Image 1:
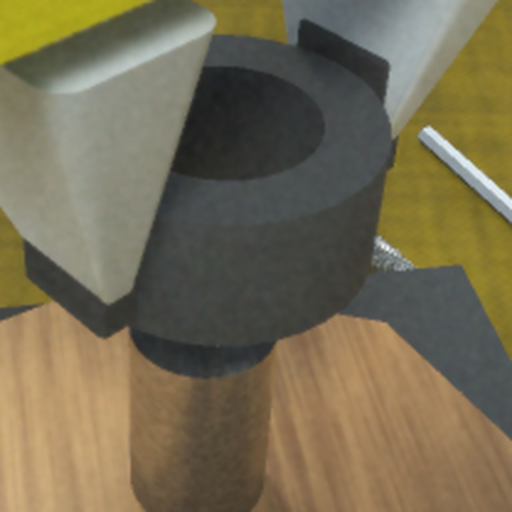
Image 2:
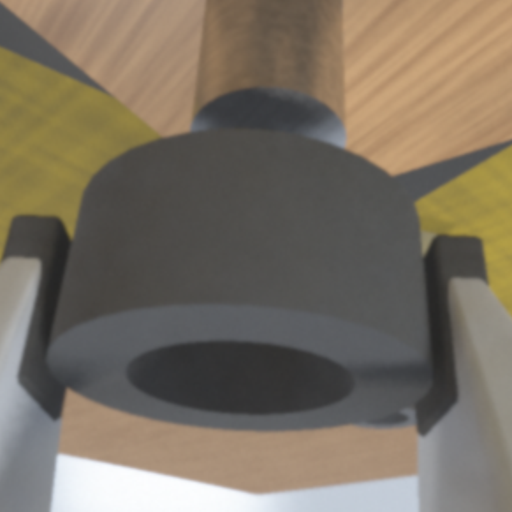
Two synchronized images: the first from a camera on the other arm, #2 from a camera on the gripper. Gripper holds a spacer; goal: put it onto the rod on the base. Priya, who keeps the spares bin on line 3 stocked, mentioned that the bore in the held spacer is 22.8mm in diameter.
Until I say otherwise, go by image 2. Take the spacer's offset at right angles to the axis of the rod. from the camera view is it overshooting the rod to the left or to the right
to the left

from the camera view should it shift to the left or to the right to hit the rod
to the right

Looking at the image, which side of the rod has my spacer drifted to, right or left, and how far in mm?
Left, 1.5 mm
